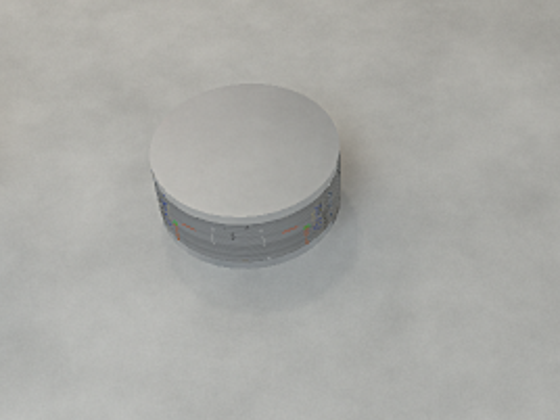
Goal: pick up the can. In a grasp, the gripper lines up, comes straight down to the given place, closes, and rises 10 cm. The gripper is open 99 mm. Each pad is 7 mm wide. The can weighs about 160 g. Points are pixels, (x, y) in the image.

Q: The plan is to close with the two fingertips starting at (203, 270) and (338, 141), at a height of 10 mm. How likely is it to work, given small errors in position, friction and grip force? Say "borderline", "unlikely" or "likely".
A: likely
